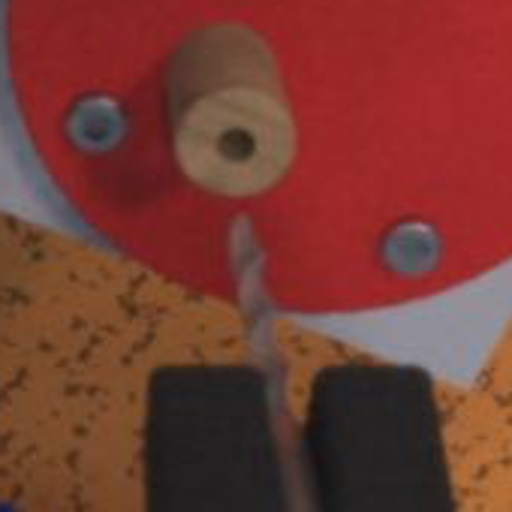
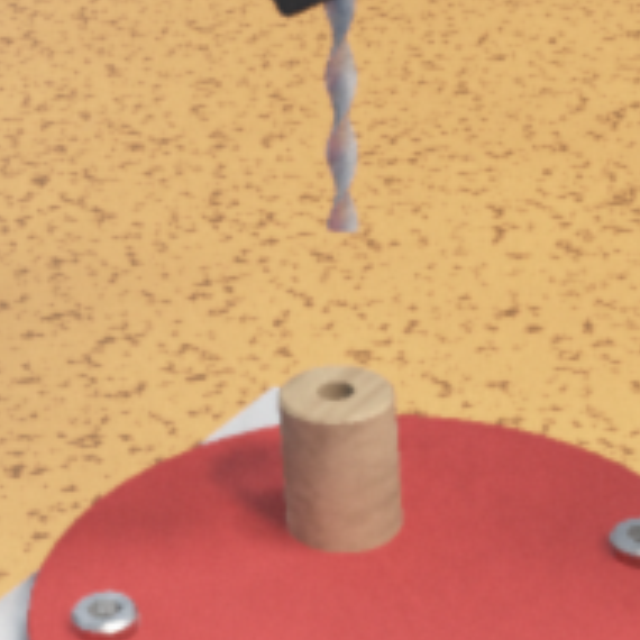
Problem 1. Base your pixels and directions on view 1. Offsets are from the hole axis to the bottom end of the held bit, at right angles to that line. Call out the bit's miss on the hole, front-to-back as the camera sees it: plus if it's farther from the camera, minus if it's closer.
-1.8 mm

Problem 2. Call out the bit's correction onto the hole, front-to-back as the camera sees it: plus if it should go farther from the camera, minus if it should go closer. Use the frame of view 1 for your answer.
+1.8 mm

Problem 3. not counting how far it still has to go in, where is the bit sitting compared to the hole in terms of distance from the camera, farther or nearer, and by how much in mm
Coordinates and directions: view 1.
nearer, 1.8 mm

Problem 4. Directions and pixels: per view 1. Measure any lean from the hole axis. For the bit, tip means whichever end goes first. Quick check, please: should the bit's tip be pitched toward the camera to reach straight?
Yes

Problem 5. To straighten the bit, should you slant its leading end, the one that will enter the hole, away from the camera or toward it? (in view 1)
toward

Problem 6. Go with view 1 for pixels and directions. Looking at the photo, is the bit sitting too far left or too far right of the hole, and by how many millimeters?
Too far left, 0.9 mm

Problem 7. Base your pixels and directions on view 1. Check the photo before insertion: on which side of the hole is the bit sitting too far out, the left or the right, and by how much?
The left, 0.9 mm

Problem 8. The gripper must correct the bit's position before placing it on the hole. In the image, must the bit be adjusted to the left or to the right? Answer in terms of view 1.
To the right
